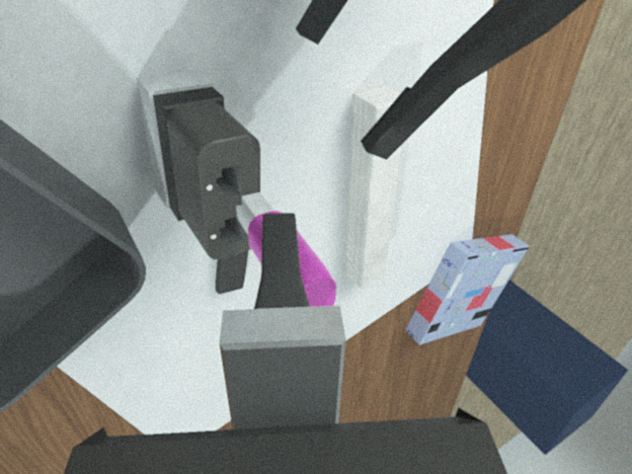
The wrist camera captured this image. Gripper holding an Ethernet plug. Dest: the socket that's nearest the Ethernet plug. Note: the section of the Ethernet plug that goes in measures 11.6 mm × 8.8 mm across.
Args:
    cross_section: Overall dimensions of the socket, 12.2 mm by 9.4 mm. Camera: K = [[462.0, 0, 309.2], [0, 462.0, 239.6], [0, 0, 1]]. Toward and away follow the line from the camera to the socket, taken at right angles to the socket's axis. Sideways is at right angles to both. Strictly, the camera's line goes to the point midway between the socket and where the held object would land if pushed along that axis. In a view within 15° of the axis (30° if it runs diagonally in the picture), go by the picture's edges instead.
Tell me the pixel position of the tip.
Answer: (251, 208)

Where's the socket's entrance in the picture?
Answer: (231, 181)

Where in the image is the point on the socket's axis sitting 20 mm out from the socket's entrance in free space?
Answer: (256, 210)

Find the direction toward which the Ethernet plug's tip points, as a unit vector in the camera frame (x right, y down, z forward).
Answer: [-0.43, -0.54, 0.72]

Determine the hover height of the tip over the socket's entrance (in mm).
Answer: 13.8

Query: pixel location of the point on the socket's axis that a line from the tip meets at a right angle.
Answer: (248, 200)

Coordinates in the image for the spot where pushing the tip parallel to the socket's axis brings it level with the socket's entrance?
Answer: (235, 189)

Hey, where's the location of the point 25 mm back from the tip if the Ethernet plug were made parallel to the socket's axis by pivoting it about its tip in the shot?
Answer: (287, 249)

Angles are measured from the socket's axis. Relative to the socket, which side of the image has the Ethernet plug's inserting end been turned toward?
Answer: Right

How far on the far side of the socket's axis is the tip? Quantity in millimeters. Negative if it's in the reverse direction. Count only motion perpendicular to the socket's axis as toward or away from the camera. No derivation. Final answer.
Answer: 3.5

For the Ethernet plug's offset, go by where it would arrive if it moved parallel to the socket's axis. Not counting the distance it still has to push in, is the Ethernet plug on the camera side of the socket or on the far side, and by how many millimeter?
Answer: On the far side, 3.5 mm.

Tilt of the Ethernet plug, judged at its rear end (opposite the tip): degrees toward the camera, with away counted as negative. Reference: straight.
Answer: 6.0°

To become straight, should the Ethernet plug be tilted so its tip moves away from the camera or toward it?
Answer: It should be tilted so its tip moves toward the camera.

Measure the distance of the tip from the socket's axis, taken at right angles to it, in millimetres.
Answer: 3.6
